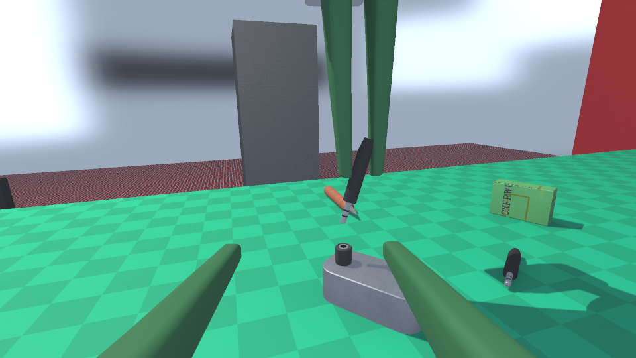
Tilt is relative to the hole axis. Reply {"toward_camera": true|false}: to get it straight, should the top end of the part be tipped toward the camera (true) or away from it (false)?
{"toward_camera": true}
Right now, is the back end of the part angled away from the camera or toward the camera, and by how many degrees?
Away from the camera, 3.8 degrees
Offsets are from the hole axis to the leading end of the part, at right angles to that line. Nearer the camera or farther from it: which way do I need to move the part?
Nearer the camera.
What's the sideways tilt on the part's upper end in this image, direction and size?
Right, 16.6°
